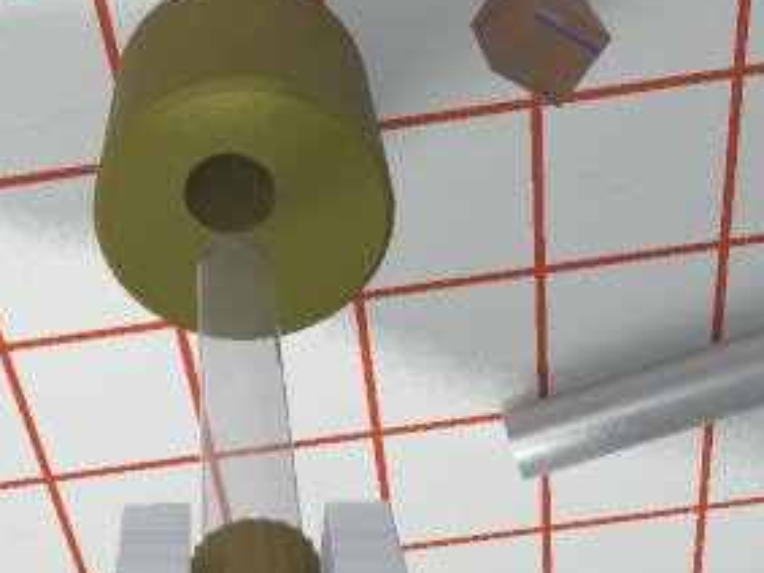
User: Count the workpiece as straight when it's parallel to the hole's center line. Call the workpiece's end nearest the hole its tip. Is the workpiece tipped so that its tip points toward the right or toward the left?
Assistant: Its tip points toward the left.

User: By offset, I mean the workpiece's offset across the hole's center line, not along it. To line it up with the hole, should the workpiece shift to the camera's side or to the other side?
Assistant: the camera's side
